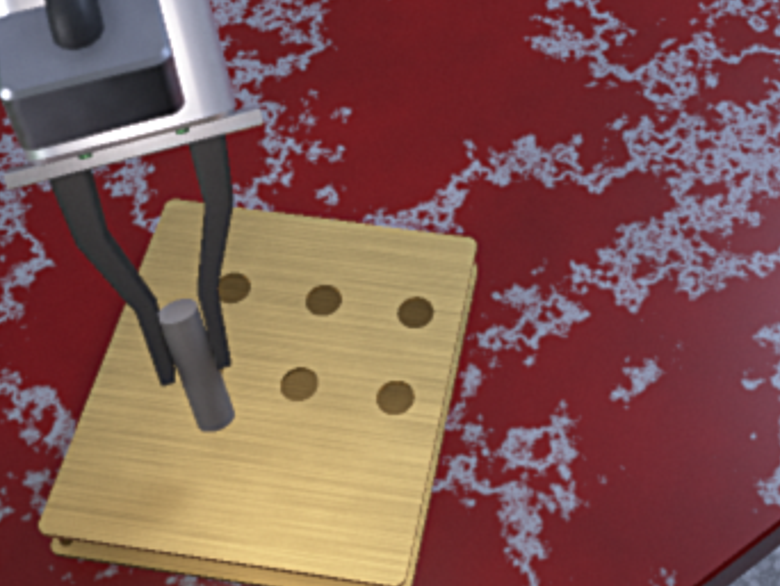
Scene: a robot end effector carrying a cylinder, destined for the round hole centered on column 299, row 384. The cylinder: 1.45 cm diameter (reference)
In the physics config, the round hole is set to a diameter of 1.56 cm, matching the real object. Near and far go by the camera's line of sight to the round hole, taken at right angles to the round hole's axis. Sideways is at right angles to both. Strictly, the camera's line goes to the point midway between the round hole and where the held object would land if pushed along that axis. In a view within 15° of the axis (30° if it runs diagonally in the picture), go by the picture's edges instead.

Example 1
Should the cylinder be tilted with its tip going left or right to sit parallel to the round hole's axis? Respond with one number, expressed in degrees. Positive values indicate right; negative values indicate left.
-2
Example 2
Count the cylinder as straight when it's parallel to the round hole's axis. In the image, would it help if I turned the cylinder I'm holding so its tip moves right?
No
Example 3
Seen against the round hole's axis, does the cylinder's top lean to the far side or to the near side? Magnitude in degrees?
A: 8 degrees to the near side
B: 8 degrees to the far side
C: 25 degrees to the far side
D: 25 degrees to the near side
C
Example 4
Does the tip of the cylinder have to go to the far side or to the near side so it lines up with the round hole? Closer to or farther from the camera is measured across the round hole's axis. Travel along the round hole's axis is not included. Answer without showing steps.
far side
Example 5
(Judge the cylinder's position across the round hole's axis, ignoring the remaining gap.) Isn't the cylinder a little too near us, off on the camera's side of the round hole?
Yes
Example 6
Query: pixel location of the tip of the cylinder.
(216, 419)
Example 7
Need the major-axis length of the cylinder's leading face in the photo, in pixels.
40
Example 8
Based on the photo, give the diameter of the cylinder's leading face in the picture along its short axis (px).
23
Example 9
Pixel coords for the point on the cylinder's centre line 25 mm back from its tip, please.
(197, 367)
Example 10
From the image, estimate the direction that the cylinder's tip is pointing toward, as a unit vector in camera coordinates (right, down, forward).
[0.17, 0.89, 0.43]
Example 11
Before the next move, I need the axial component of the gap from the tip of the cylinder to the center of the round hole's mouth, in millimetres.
29
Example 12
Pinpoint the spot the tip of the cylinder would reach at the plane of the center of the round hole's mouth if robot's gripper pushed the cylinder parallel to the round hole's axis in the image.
(227, 453)
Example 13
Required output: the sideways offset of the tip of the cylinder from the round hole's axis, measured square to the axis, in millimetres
39
